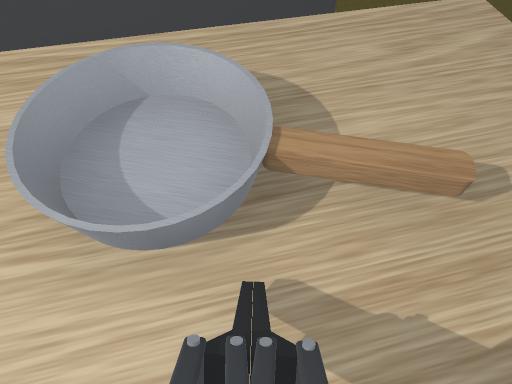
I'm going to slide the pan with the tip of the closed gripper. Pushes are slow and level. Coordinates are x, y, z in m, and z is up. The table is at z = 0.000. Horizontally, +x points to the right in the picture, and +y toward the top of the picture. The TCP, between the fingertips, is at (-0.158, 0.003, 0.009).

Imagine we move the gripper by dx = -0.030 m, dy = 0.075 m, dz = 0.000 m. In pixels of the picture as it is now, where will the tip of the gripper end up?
(203, 172)

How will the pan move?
It slides, and turns counterclockwise by about 10° (seen from above).

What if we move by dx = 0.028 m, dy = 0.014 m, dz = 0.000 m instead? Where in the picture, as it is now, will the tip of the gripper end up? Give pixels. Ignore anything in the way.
(307, 266)
